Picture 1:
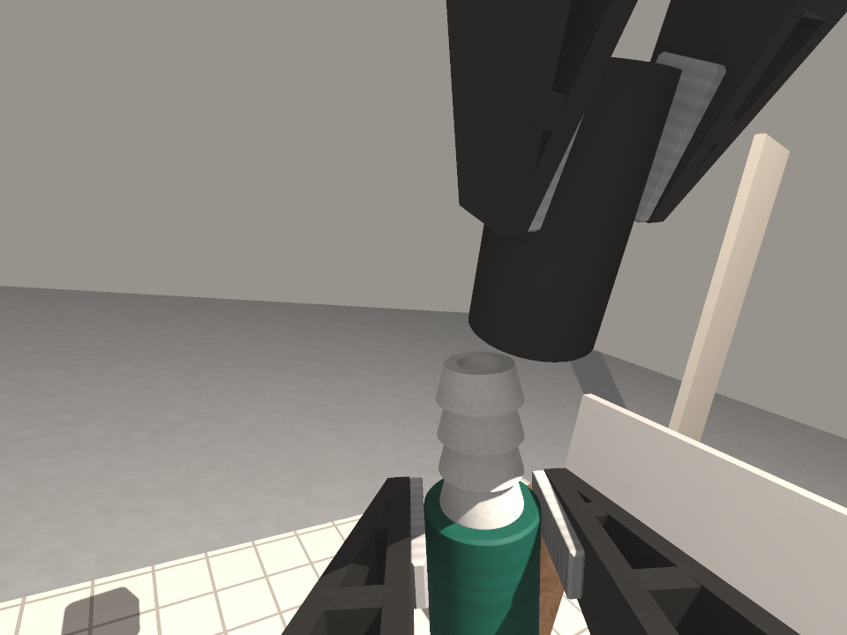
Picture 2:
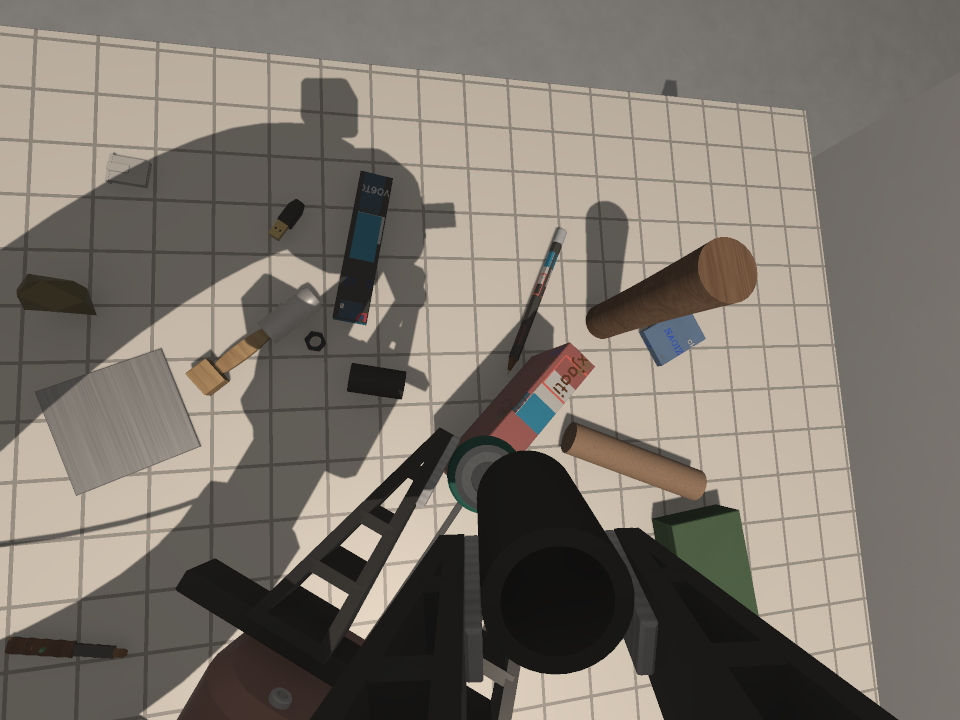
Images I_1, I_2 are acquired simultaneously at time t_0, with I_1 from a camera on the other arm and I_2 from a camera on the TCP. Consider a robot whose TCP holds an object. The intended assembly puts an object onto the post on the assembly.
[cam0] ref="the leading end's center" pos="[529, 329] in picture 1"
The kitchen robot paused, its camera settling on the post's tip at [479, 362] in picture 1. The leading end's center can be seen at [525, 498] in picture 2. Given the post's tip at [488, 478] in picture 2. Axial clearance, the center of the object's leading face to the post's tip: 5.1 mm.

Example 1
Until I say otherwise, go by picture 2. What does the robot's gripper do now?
Swing the object's back end 16 deg up in the image, pivoting on its leading end. Move the object 7.7 mm left and 3.7 mm up in the image. Then push it straight on.
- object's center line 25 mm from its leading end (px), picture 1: [567, 173]
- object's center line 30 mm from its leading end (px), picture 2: [548, 570]
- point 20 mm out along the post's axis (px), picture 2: [491, 483]
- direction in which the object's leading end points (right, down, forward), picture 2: [-0.02, -0.09, 1.00]
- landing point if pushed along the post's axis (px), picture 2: [523, 496]
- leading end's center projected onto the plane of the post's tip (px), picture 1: [529, 358]
